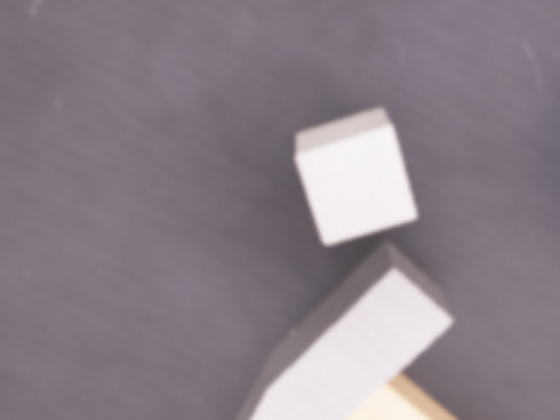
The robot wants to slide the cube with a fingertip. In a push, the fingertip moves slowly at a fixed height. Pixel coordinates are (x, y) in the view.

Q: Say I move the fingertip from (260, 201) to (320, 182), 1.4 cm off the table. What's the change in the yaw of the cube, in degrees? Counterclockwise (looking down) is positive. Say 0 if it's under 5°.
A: 0

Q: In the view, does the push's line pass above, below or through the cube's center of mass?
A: Through it

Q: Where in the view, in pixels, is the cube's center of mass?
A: (354, 174)
